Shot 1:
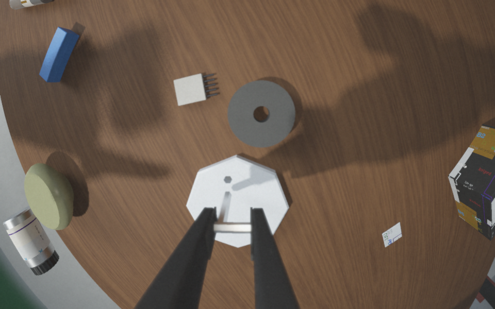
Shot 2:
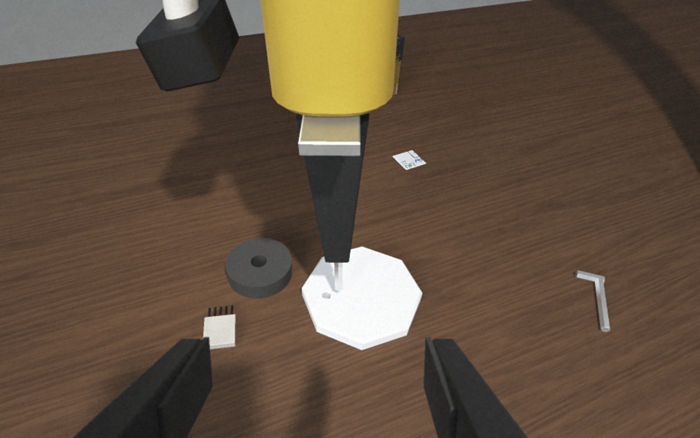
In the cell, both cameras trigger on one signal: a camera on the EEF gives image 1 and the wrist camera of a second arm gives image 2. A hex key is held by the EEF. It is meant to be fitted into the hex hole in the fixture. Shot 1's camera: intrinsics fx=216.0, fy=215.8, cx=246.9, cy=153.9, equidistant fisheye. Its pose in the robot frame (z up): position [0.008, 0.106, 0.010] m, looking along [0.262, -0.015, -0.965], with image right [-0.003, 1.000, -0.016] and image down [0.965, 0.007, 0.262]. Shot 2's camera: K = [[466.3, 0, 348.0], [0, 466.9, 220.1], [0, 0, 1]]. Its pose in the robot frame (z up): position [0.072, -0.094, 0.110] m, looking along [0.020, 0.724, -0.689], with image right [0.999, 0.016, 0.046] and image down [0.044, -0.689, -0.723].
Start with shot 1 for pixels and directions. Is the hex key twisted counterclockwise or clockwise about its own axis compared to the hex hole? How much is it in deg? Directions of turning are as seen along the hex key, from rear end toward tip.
Can't tell exactly from this view: somewhere between 7.0 degrees clockwise and 22.0 degrees counterclockwise. A closer look or another angle would help.
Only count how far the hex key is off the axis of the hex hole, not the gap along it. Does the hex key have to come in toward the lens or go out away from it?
in
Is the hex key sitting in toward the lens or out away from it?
out
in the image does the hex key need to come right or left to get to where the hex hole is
left
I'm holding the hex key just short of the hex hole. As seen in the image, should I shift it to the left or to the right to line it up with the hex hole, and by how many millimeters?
To the left, 2 mm
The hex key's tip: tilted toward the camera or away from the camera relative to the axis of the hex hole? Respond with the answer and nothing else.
Away
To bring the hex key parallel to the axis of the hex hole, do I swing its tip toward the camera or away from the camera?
Toward
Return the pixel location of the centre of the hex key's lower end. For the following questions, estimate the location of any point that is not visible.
[227, 194]
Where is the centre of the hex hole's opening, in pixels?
[228, 179]
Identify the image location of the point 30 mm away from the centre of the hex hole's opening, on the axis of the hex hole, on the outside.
[223, 198]
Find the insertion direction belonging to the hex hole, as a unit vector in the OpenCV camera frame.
[0.02, -0.26, 0.96]
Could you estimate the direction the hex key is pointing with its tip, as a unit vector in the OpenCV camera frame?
[0.00, -0.21, 0.98]
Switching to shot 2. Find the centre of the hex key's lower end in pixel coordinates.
[339, 287]
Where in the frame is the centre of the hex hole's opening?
[326, 295]
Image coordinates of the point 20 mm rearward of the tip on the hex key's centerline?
[338, 266]
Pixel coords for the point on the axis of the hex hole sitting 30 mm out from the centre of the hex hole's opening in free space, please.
[327, 264]
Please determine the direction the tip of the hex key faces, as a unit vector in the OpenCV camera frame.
[0.00, 0.74, 0.68]
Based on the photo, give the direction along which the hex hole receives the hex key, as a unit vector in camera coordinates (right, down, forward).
[-0.05, 0.72, 0.69]
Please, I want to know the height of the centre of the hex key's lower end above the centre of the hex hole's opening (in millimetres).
8 mm
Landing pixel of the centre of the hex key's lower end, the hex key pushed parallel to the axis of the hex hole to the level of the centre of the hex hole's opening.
[338, 295]
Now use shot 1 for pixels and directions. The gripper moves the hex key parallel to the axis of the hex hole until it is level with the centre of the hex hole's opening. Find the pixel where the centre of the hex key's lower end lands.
[228, 189]
